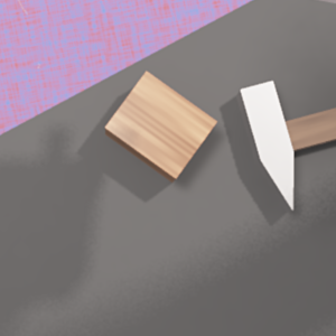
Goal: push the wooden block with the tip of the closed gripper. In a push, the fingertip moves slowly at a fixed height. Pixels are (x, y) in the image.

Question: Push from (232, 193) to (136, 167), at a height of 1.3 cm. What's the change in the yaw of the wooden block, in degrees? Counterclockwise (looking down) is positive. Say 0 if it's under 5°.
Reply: -41
